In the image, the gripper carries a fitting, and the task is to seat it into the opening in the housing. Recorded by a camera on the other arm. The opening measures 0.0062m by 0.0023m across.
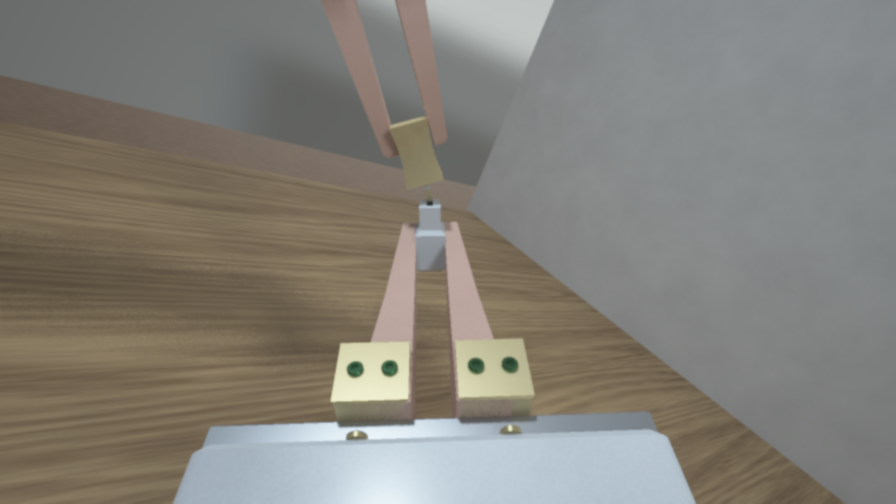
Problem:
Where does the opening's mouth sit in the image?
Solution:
[429, 203]
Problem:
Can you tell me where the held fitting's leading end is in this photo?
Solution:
[430, 199]
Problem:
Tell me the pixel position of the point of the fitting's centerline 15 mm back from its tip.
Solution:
[418, 159]
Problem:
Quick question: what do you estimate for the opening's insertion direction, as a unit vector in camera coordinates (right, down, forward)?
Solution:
[0.00, 0.93, 0.37]
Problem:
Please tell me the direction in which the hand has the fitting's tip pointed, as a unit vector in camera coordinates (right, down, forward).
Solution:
[0.25, 0.90, 0.35]
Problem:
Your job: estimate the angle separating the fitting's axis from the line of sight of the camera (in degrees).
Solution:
76.2°
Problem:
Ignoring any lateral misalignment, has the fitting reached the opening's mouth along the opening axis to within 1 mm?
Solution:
Yes
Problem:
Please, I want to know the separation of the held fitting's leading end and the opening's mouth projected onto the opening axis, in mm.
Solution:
0 mm
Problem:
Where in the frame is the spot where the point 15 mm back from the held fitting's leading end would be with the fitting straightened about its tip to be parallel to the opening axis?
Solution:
[429, 157]
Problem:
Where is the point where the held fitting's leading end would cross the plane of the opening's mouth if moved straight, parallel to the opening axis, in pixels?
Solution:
[430, 200]
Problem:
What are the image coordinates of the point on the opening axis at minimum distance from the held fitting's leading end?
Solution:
[429, 202]
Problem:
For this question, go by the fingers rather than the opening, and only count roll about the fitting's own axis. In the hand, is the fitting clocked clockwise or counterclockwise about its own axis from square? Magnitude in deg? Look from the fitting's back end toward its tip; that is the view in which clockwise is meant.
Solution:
Hard to tell from this view: probably between 18.0° clockwise and 12.0° counterclockwise. A closer look or another angle would help.
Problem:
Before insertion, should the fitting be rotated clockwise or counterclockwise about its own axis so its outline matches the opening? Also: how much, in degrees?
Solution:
Unclear from this view: probably between 16.0° clockwise and 14.0° counterclockwise. I'd look again from closer, or from another side.
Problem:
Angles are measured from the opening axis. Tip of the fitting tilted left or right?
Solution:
Right
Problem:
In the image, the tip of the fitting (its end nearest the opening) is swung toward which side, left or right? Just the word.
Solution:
right
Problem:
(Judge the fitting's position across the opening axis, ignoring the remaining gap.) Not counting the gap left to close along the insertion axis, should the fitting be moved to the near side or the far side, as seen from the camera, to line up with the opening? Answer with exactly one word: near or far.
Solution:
near
